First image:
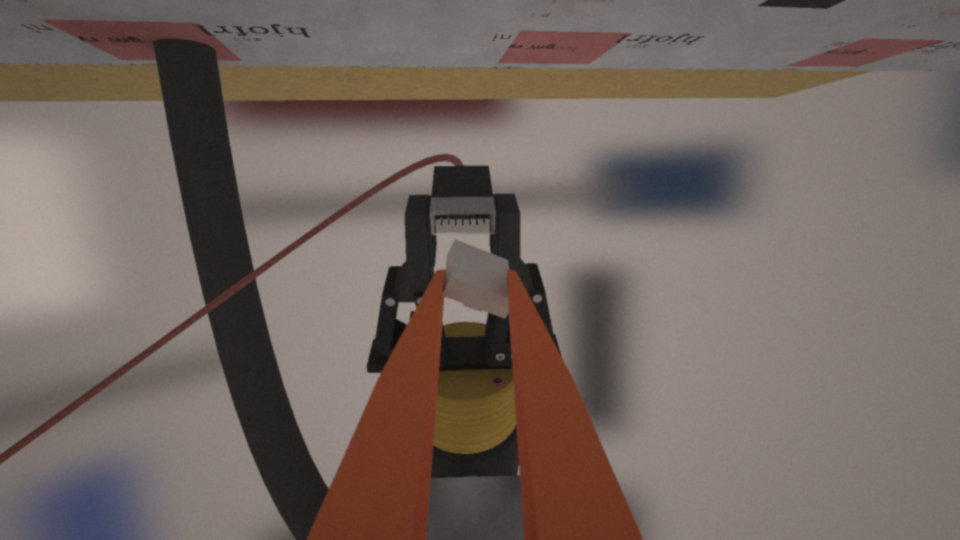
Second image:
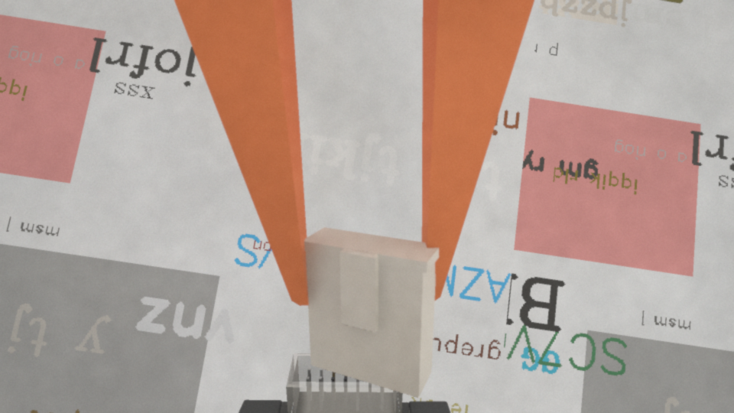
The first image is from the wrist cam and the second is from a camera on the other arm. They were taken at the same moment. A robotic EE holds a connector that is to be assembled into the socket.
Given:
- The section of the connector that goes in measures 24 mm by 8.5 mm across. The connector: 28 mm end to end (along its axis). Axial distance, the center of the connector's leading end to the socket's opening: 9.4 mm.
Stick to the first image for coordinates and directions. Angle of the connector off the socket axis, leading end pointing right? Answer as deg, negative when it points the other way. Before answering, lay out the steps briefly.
Leading end at (477, 257)
20 mm back along its center line: (478, 284)
If it were straight, that would be at (479, 288)
The difference has a component of 0.7 px left
At about 2.66 px/mm, that's 0.7 / 2.66 = 0.3 mm
Its back end leans asin(0.3 / 20) = 1° that way, so its leading end points right
Final answer: 1
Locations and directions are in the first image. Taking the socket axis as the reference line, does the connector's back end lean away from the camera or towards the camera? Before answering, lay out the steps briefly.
If it were straight, the connector would be seen about 36° from end-on
It's seen about 31° from end-on
Its back end leans 36 - 31 = 5° towards the camera, so its leading end points away from the camera
Final answer: towards
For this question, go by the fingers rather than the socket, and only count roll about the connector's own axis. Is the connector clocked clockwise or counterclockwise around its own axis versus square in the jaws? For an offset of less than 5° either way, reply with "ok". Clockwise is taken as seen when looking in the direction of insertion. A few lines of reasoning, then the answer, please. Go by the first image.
Across its leading end, its midline runs from (450, 246) to (503, 267)
Square in the fingers, that would run from (448, 257) to (506, 257)
So it's rolled about 25° clockwise
Final answer: clockwise
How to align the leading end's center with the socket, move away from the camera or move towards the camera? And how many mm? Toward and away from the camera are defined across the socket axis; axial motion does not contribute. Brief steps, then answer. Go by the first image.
The first image: leading end at (477, 257), socket at (462, 223)
The second image: leading end at (370, 369), socket at (345, 368)
Let g be the gap along the axis, d the offset away from the first image's camera, and s the offset to the right in the first image
s ≈ 5.4 mm
In the first image it looks 14.1 mm out along the axis: 0.52 g + 0.85 d - 0.02 s = 14.1
In the second image it looks -0.3 mm out along the axis: 0.75 g - 0.67 d - 0.01 s = -0.3
Solving: g = 9.4 mm, d = 10.9 mm
Final answer: towards, 10.9 mm
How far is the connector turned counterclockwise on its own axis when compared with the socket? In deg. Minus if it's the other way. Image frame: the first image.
-25
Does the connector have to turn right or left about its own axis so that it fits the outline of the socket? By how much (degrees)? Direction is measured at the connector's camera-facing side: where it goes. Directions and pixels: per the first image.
left, 25°
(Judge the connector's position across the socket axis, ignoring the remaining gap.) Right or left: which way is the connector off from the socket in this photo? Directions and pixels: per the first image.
It's off to the right.
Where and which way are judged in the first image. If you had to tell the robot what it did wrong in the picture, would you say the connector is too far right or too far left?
I'd say it's too far right.
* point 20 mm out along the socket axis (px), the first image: (463, 251)
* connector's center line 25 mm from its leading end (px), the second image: (370, 259)
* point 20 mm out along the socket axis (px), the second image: (345, 297)
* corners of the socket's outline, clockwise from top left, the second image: (297, 355), (394, 356), (397, 382), (292, 381)
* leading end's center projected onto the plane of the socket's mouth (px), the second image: (369, 403)
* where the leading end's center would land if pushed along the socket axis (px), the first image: (476, 244)
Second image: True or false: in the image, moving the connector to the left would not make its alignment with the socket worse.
True
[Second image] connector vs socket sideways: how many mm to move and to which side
5.6 mm, left
